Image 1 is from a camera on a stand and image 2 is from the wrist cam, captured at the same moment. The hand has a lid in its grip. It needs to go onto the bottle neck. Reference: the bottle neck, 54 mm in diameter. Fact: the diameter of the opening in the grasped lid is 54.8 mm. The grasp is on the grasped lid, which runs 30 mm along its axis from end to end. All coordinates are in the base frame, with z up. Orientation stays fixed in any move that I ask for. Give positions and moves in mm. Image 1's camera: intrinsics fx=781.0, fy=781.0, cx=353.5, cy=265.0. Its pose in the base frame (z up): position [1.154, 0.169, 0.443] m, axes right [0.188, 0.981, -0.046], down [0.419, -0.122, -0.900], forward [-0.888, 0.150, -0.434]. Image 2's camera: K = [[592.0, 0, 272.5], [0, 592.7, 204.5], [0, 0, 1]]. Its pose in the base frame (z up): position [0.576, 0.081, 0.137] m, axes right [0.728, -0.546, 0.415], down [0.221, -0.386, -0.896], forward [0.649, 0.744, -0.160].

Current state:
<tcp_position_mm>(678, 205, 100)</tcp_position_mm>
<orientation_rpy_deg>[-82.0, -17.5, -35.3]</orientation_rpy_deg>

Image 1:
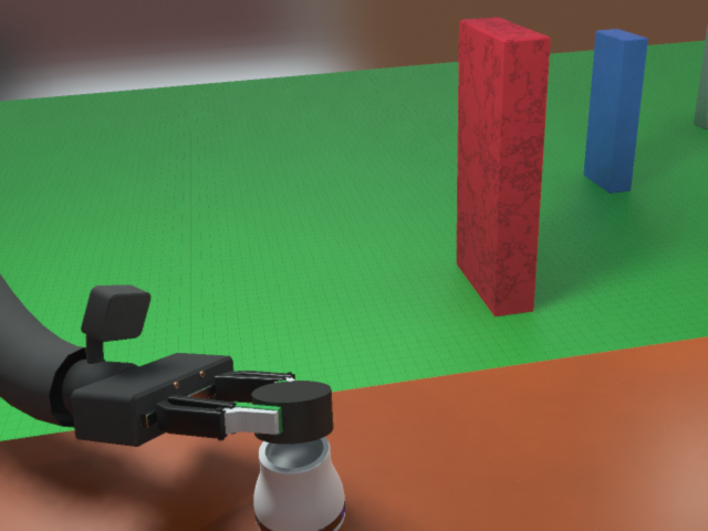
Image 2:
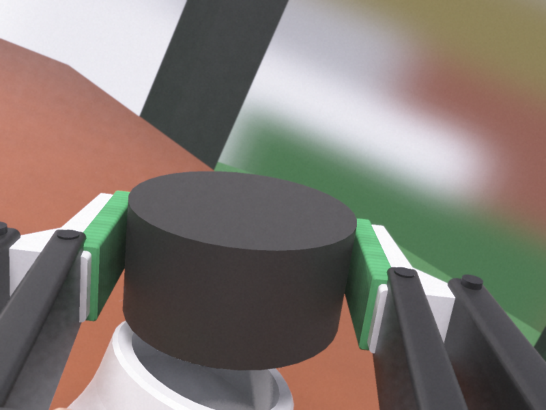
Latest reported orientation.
[-82.0, -17.5, -35.3]
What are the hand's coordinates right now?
(678, 205, 100)
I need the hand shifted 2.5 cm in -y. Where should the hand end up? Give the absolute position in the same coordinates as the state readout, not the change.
(678, 180, 100)
